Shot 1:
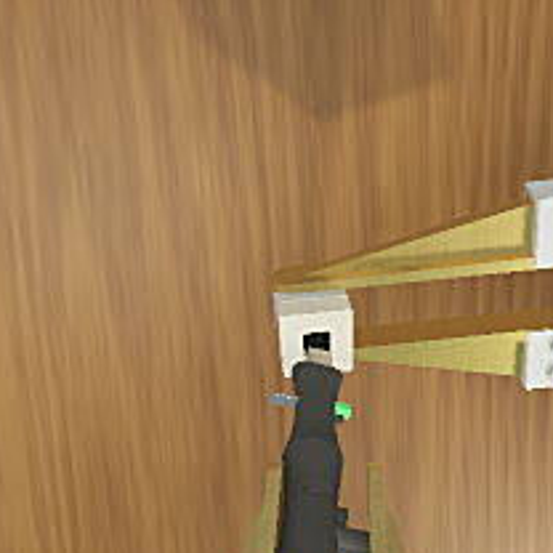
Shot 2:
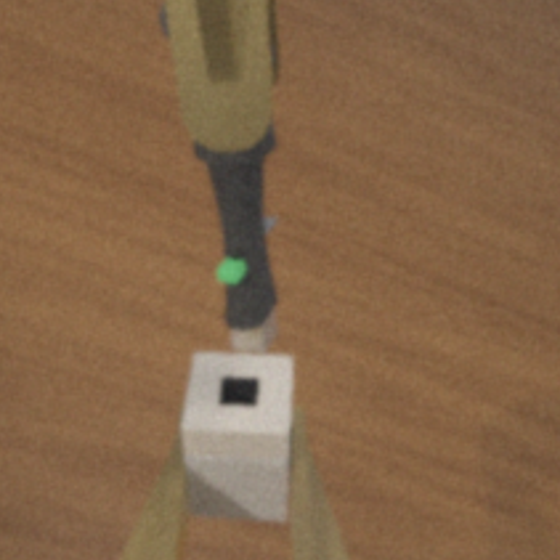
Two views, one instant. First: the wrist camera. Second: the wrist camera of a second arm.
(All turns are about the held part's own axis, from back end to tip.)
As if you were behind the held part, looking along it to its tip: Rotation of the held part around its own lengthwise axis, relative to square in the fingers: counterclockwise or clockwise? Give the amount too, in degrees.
Clockwise, 17 deg
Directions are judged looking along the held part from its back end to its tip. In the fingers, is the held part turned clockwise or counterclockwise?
Clockwise
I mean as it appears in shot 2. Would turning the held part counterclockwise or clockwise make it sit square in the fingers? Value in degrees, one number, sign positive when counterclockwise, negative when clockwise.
17
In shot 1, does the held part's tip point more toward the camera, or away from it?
Away
